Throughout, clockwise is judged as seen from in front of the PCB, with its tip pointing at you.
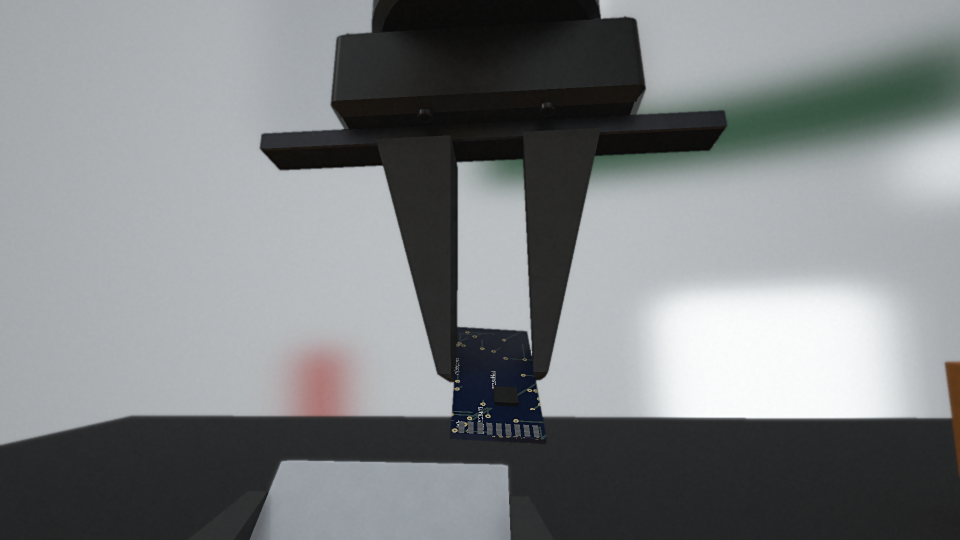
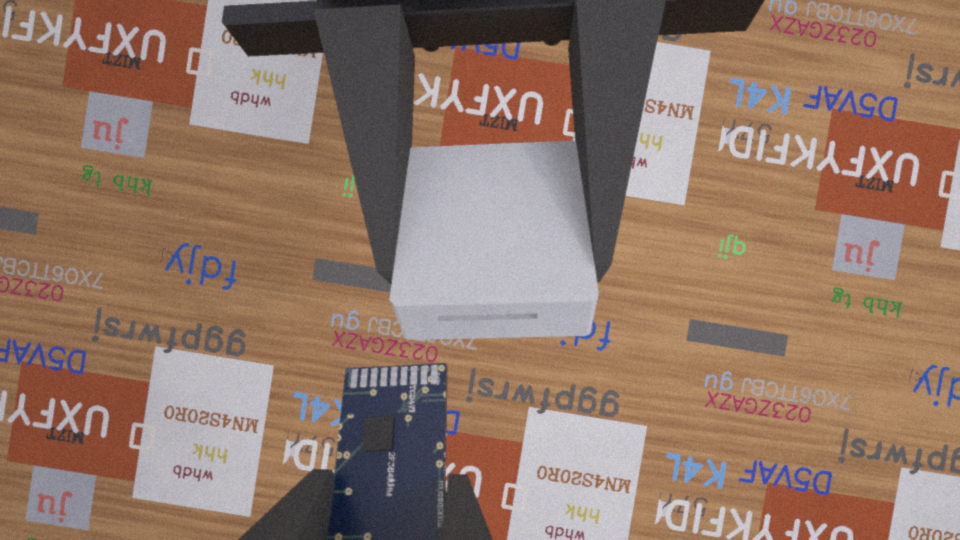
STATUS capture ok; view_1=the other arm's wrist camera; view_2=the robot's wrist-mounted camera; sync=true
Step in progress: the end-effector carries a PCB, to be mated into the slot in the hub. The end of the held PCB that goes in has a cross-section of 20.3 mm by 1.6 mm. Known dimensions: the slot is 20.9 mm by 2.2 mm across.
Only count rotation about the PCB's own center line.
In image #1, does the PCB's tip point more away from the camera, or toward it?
toward
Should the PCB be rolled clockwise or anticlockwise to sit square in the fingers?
anticlockwise
